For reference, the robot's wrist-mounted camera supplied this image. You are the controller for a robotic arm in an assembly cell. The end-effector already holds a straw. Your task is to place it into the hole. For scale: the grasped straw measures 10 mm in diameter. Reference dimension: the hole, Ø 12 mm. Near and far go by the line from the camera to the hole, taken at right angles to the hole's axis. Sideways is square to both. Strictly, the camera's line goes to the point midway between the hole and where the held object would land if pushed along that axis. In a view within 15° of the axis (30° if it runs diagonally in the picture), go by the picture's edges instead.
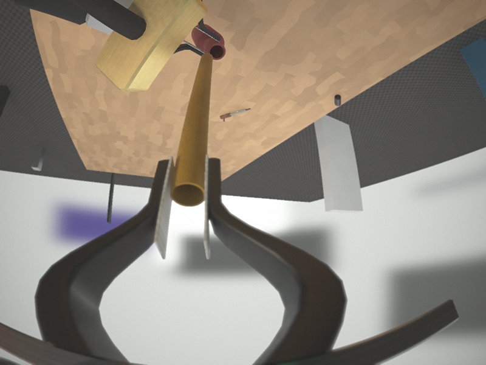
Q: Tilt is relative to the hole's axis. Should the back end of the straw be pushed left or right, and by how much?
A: Right, 8°

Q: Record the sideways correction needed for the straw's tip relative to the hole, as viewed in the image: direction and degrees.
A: Left, 8°
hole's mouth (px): (216,51)
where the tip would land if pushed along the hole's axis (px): (206,57)
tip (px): (207,58)

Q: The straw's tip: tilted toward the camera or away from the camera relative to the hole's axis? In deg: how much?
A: away, 7°

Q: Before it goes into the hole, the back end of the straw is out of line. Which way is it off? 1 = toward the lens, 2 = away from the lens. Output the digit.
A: 1
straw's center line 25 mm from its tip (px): (205,66)
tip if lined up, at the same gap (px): (218,53)
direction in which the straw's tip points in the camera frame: [-0.10, -0.70, 0.71]
